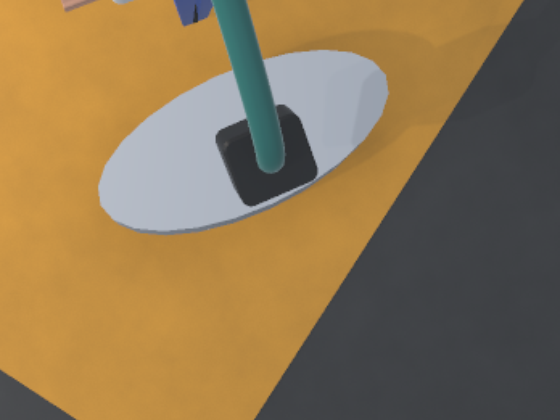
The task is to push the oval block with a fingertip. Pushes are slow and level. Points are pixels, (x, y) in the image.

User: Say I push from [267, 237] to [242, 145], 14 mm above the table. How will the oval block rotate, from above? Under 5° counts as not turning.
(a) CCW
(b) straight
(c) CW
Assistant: b

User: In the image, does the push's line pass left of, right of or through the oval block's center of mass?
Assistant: Through it

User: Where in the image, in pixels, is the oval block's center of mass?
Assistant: [242, 144]

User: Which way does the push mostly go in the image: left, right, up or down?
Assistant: up
